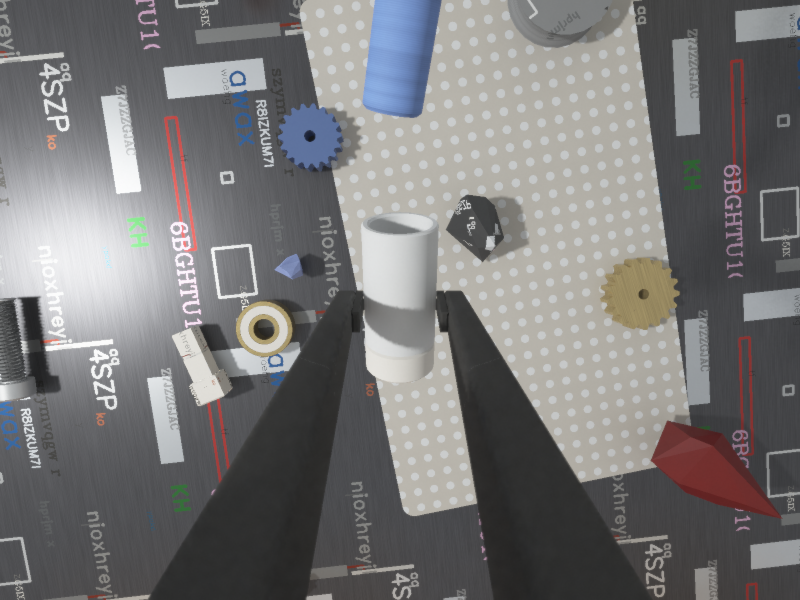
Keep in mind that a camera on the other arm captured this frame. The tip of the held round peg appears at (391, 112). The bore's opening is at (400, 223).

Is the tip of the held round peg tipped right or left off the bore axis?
Left

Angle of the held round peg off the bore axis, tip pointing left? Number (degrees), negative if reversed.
9

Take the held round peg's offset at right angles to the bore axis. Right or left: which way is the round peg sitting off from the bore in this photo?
left

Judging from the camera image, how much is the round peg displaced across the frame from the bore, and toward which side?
1.8 mm toward the left

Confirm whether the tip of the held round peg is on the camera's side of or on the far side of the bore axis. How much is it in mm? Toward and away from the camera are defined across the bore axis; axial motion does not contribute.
0.2 mm to the far side
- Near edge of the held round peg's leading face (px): (391, 115)
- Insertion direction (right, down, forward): [0.00, 0.89, 0.45]
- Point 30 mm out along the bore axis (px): (400, 89)
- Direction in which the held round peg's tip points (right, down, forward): [-0.16, 0.87, 0.46]
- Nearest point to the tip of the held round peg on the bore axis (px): (400, 112)
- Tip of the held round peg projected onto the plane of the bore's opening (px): (392, 222)
